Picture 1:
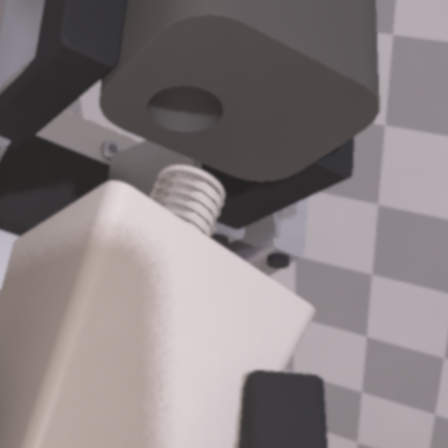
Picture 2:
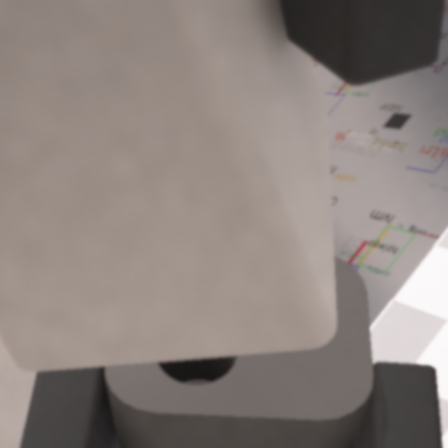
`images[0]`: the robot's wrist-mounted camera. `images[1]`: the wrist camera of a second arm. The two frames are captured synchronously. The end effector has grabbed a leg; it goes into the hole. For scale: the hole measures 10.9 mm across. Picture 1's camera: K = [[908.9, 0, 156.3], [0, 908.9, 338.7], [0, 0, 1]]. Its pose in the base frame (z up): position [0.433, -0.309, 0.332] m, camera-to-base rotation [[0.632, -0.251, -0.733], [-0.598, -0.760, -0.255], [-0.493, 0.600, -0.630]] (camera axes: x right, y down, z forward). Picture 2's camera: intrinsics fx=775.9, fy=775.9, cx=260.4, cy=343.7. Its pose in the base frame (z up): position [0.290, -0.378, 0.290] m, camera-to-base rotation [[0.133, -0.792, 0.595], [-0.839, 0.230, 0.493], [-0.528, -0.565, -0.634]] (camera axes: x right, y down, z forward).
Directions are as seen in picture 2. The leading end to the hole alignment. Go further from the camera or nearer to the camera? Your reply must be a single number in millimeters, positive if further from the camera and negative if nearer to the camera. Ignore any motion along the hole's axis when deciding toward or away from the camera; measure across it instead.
0.4
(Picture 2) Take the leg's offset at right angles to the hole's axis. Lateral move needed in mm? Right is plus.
-2.1 mm
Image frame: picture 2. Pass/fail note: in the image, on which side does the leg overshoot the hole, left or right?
Right
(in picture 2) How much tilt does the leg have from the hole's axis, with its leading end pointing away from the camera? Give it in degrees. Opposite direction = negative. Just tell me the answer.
8
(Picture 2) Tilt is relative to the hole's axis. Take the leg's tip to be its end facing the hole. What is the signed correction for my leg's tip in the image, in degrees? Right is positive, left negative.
-14°
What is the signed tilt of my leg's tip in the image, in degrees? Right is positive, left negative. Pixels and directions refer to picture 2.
14°
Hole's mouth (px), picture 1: x=185, y=109
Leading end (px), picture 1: x=192, y=184
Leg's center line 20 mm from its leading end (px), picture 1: x=144, y=308
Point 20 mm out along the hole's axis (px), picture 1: x=178, y=233
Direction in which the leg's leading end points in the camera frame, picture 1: [0.33, -0.87, 0.35]
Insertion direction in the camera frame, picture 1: [0.06, -0.93, 0.37]
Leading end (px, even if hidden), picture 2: x=212, y=297
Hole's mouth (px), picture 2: x=196, y=351
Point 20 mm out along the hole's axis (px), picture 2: x=194, y=246
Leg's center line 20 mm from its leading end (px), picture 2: x=163, y=192
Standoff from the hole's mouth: 11.5 mm
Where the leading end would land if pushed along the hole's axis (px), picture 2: x=212, y=353
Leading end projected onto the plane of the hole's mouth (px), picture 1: x=196, y=116
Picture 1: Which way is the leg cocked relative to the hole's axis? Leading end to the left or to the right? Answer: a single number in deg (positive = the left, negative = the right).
-16
